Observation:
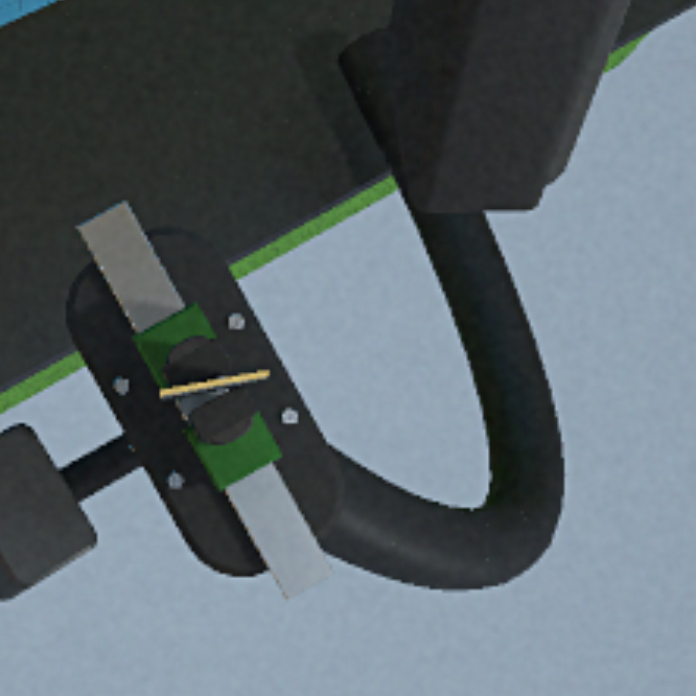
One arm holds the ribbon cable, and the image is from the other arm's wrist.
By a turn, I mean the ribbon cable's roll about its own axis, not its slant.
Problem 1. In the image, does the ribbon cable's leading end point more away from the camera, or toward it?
toward
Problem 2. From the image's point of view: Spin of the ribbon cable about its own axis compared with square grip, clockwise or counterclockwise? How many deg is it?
clockwise, 19°
